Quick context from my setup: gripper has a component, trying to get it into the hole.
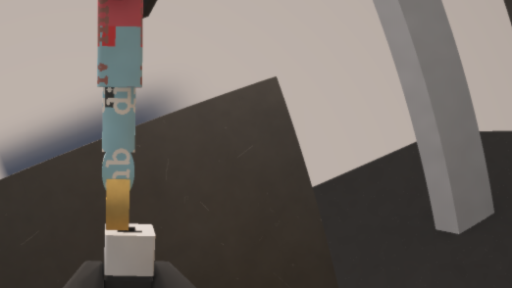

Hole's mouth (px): [129, 229]
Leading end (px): [116, 227]
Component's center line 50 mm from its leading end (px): [120, 23]
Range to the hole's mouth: 13.8 cm
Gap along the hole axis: 2 mm
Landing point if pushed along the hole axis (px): [116, 234]
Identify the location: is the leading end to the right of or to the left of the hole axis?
Left
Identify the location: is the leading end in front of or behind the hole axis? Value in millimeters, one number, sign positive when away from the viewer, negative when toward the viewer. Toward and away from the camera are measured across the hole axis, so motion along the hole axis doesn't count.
-6
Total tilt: 0 deg
